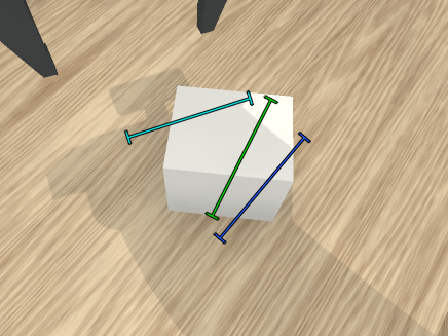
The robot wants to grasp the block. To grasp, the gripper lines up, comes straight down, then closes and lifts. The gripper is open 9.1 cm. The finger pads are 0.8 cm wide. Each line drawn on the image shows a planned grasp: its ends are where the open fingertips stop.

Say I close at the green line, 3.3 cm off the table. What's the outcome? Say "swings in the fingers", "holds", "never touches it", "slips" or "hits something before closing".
holds
